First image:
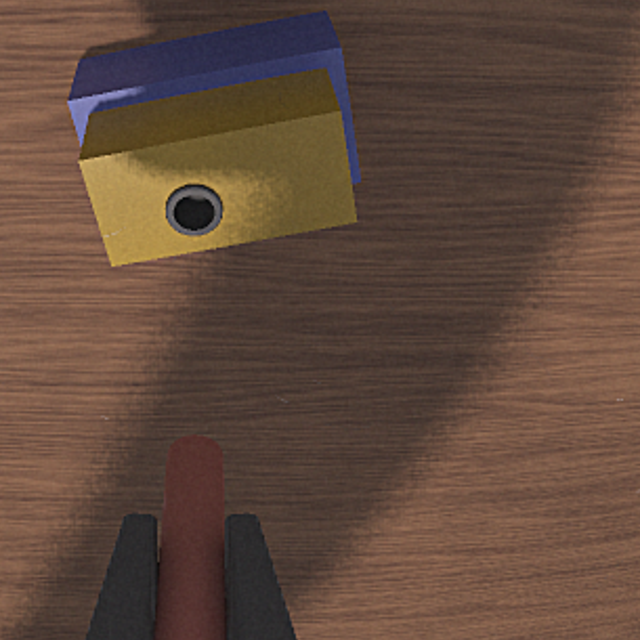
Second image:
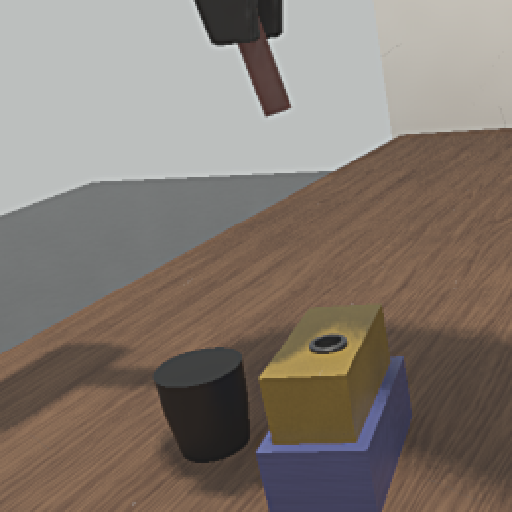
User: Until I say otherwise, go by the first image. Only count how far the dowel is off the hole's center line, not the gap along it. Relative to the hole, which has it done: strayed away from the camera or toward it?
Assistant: toward

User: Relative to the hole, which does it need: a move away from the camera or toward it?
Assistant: away

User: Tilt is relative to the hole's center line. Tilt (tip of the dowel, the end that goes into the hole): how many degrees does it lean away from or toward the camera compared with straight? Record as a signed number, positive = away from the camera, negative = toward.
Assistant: 12°

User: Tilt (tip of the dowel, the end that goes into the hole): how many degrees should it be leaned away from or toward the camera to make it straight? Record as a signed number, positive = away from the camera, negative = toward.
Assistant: -12°

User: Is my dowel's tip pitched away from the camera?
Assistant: Yes.
